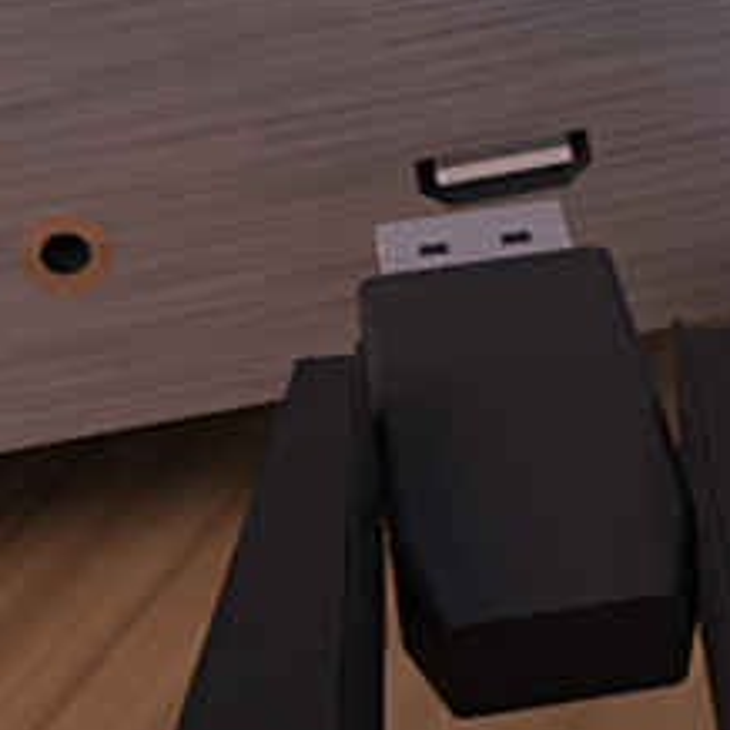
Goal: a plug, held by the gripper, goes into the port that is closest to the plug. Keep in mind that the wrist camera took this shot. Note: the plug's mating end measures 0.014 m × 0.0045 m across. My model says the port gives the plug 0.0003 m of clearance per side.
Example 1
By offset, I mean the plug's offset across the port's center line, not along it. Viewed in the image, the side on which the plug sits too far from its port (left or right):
Left

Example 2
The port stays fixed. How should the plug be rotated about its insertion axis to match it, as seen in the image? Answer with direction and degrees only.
counterclockwise 6 degrees

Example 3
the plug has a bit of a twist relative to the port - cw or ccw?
cw

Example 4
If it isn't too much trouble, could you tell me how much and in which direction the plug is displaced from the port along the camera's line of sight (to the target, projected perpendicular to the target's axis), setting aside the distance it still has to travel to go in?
3 mm toward the camera

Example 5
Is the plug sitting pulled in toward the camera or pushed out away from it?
Pulled in toward the camera, 3 mm.

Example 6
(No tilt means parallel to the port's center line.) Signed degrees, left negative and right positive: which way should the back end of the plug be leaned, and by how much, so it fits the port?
-4°

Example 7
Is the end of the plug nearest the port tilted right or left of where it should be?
left
